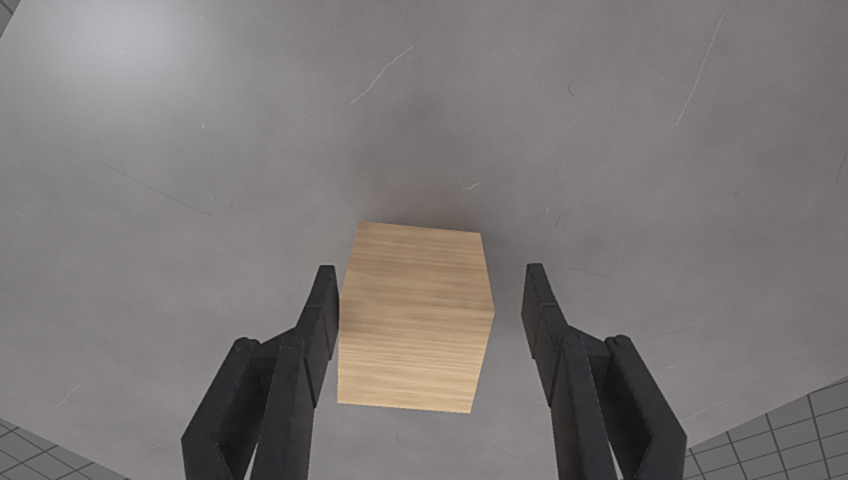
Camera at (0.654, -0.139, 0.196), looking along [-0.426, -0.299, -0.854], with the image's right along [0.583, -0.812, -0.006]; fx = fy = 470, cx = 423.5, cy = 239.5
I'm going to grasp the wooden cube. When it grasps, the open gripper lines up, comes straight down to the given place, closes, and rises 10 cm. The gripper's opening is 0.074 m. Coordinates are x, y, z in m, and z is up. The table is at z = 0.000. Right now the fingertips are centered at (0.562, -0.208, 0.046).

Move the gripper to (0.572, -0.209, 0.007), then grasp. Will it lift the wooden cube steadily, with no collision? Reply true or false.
false
